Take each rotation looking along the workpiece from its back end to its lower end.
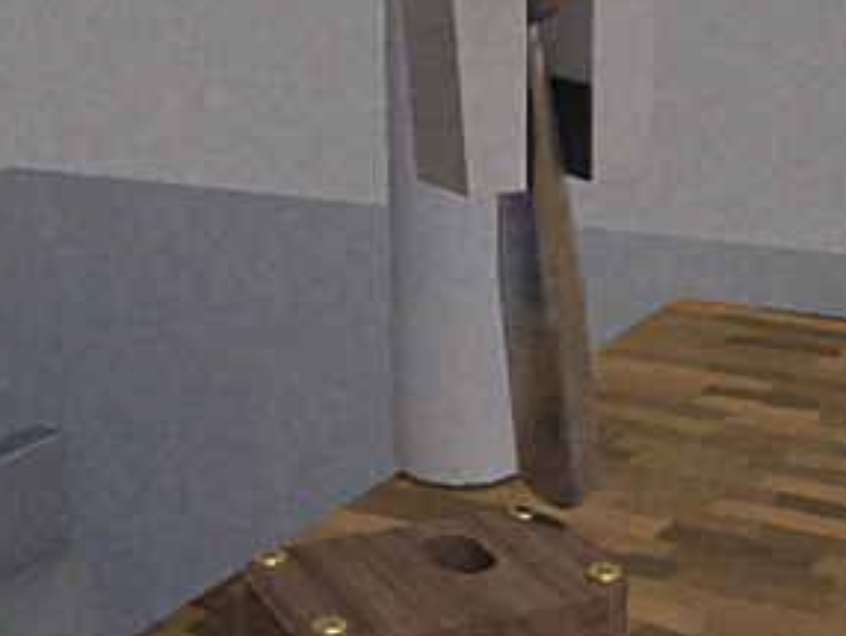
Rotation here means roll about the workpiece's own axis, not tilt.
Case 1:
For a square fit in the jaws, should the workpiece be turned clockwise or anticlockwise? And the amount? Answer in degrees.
24.8° clockwise
